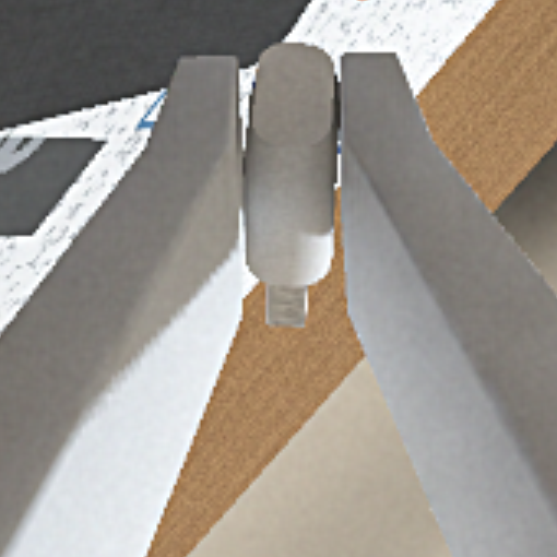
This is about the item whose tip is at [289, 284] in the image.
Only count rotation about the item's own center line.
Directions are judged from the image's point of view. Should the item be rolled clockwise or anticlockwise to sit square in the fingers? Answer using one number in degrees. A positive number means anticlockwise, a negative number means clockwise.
5
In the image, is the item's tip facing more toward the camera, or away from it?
Away
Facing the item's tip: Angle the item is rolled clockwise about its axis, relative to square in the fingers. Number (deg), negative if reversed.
-5
